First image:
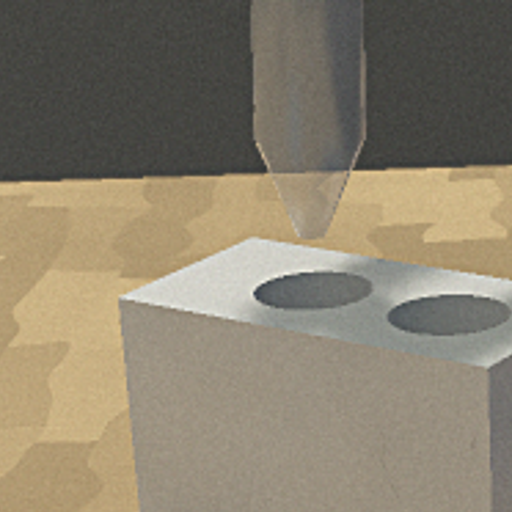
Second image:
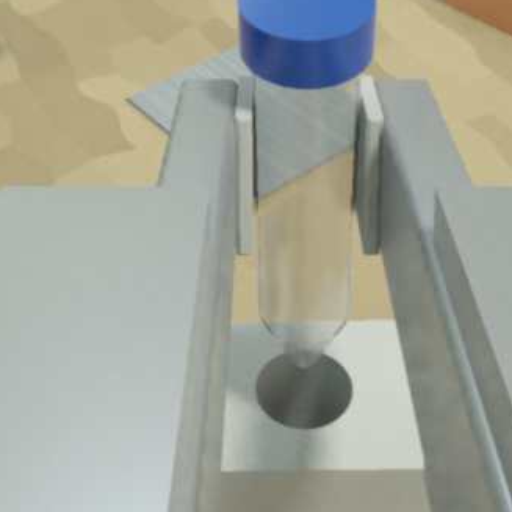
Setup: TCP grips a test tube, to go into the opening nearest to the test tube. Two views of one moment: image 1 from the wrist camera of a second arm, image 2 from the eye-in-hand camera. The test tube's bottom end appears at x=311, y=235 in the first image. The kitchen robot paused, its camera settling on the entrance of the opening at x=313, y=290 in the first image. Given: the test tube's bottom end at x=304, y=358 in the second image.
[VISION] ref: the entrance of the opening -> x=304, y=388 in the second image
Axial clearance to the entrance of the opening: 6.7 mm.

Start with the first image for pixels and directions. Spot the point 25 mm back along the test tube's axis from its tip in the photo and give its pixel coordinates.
x=307, y=18

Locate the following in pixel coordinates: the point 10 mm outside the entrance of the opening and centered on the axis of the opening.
x=308, y=208

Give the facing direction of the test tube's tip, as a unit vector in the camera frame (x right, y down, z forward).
[0.01, 0.91, 0.42]

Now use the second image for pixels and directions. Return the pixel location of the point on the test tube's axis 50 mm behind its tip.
x=306, y=89

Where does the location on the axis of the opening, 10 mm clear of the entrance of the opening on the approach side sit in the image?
x=305, y=341

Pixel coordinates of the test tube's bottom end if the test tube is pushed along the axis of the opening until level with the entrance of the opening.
x=303, y=388

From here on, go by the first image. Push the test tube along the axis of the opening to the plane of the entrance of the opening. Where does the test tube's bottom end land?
x=314, y=290

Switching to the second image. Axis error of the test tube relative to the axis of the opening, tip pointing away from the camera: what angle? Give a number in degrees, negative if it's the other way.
+3

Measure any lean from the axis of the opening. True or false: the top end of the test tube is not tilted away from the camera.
True

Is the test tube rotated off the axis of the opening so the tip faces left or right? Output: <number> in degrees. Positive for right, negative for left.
+1
